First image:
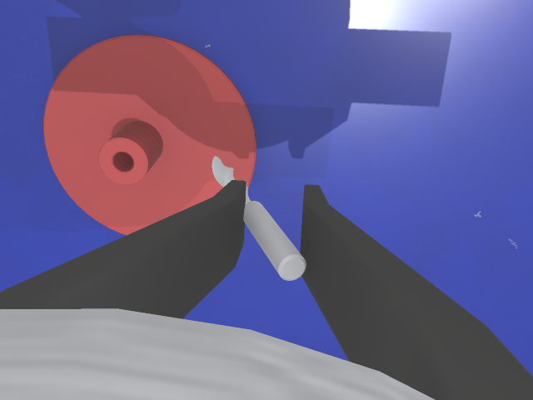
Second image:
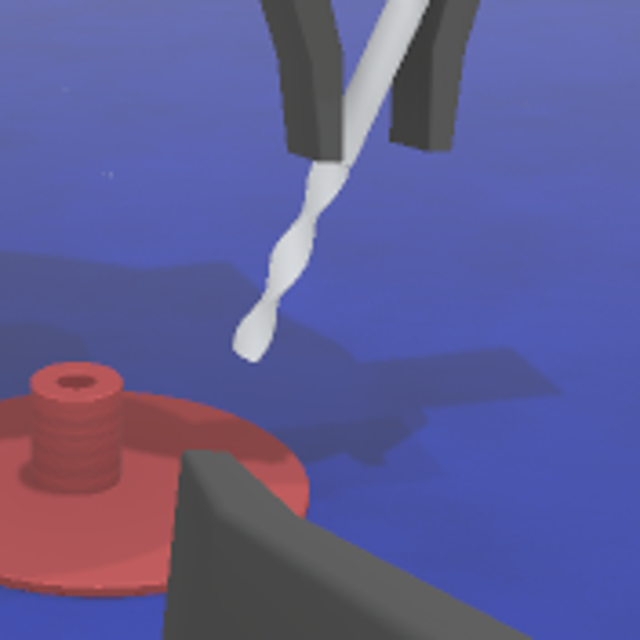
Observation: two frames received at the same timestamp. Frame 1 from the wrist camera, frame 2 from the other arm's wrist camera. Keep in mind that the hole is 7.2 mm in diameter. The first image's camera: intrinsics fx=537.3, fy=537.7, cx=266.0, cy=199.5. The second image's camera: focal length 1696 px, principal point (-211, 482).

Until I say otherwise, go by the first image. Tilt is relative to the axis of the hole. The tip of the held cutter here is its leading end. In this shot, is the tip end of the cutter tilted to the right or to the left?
It's tilted to the left.
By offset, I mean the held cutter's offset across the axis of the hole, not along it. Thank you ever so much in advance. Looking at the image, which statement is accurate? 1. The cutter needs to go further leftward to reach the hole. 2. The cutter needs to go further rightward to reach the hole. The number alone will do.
1
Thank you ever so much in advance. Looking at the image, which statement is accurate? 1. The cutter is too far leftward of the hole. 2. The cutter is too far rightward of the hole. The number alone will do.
2
